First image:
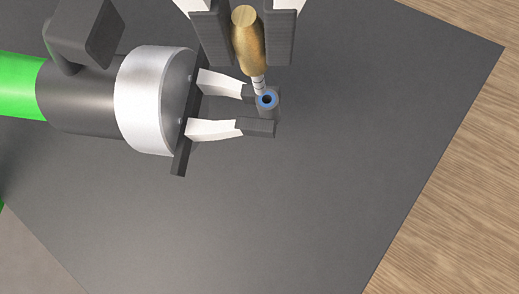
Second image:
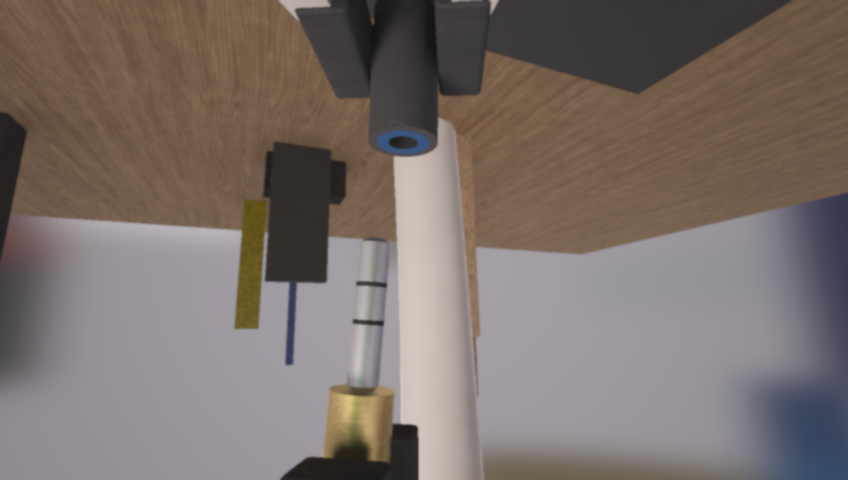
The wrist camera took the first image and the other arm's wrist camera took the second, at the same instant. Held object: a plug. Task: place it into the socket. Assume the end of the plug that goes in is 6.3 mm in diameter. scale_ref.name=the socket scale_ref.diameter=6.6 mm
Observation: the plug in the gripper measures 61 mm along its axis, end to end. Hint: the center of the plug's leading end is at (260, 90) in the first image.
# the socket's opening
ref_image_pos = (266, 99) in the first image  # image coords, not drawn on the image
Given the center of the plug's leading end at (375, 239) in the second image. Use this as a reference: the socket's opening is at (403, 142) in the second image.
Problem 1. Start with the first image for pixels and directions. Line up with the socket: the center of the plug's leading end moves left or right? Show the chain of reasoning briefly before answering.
Tip at (260, 90), socket at (266, 99)
Gap along the axis ≈ 22.0 mm
Pushed straight in, it lands at (264, 106)
Its miss has a component of 3.9 px left
Scale that way ≈ 1.55 px/mm
Offset = 3.9 / 1.55 = 2.5 mm
Answer: Right
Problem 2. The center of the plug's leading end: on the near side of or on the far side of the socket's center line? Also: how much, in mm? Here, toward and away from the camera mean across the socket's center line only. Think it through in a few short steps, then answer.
The first image: tip at (260, 90), socket at (266, 99)
The second image: tip at (375, 239), socket at (403, 142)
Let g be the gap along the axis, d the offset away from the first image's camera, and s the offset to the right in the first image
s ≈ -2.5 mm
In the first image it looks 5.3 mm out along the axis: 0.43 g + 0.9 d + 0.02 s = 5.3
In the second image it looks 19.8 mm out along the axis: 0.9 g - 0.2 d + 0.38 s = 19.8
Solving: g = 22.0 mm, d = -4.6 mm
Answer: 4.6 mm to the near side
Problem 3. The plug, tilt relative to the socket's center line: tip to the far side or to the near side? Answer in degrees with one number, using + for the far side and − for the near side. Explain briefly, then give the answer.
If it were straight, the plug would be seen about 28° from end-on
It's seen about 24° from end-on
Its tail end leans 28 - 24 = 4° to the near side, so its tip points to the far side
Answer: 4
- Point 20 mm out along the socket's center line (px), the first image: (263, 84)
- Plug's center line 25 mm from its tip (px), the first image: (255, 69)
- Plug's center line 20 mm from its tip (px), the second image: (367, 337)
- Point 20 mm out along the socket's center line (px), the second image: (401, 230)
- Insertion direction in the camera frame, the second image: [0.01, -0.98, 0.21]
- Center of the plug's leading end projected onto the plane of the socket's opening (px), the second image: (379, 141)
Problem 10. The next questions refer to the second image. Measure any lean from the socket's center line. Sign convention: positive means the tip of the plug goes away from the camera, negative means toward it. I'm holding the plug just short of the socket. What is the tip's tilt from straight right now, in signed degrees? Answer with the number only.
-2
